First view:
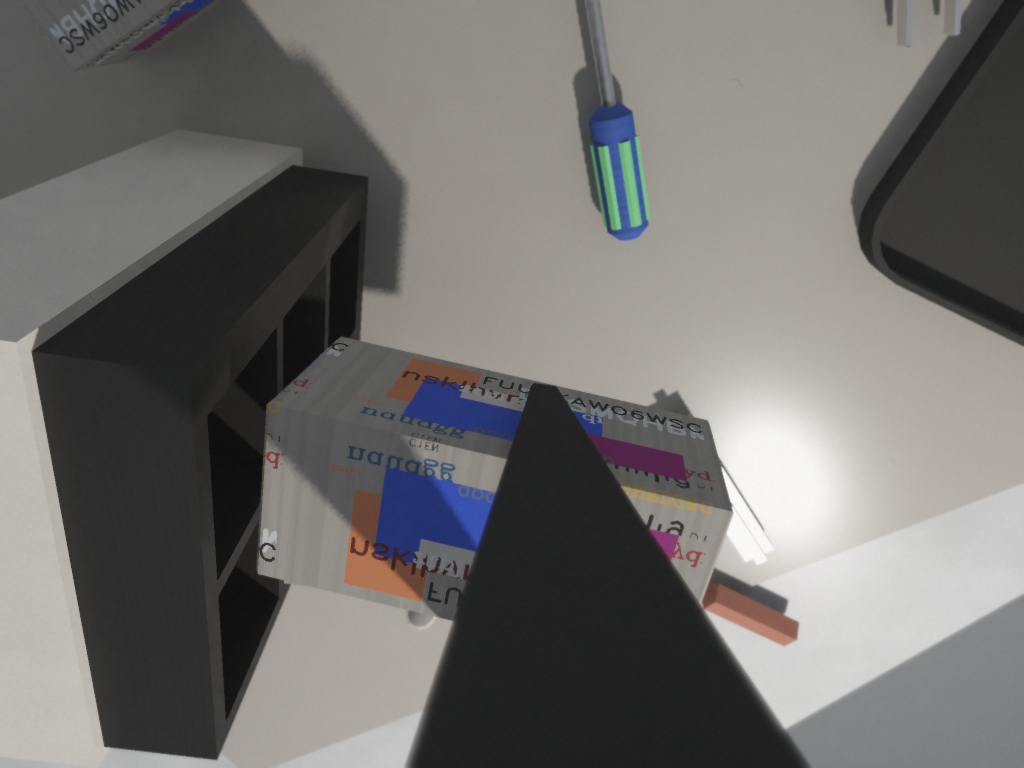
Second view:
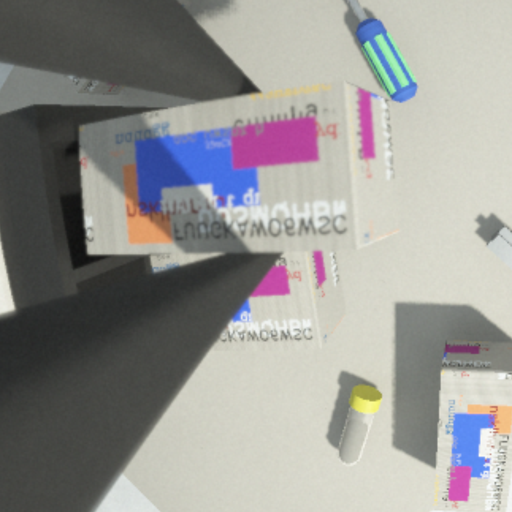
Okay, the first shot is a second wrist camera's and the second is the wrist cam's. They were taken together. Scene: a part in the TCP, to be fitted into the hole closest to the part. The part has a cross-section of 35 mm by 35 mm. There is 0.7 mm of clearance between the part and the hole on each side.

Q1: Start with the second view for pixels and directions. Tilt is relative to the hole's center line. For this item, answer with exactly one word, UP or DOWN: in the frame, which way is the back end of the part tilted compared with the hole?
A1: DOWN
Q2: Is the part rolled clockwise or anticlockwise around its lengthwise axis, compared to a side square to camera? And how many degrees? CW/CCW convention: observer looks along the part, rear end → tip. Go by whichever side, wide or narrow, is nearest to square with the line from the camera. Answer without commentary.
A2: 1.8° clockwise
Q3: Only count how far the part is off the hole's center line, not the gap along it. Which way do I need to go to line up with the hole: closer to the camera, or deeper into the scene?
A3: Deeper into the scene.
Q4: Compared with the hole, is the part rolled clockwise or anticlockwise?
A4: Clockwise
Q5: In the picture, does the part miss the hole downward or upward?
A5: It misses upward in the picture.
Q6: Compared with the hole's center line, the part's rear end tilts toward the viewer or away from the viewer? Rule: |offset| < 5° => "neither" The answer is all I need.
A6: Toward
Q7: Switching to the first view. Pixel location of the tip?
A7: (299, 447)
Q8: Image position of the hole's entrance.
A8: (248, 447)
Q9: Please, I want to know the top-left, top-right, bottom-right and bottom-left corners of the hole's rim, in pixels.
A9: (277, 326), (278, 469), (217, 581), (207, 415)
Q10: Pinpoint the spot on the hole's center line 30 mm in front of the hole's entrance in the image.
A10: (400, 468)
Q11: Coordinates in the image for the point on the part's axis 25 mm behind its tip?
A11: (423, 476)
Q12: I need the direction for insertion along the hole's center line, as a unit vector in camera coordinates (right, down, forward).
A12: [-0.99, -0.14, -0.05]
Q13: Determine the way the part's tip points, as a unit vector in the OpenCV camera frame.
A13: [-0.97, -0.22, 0.04]
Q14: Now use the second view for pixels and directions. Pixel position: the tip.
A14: (122, 188)
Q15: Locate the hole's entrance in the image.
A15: (99, 198)
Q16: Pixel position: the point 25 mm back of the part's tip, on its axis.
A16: (189, 181)
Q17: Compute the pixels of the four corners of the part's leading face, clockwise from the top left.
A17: (79, 128), (154, 133), (162, 238), (87, 251)
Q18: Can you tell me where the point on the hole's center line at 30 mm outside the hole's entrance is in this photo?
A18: (181, 187)
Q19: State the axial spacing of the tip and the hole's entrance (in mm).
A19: 10.1
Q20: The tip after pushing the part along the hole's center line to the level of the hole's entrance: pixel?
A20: (97, 191)
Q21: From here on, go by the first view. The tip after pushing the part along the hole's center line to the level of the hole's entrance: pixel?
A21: (247, 439)
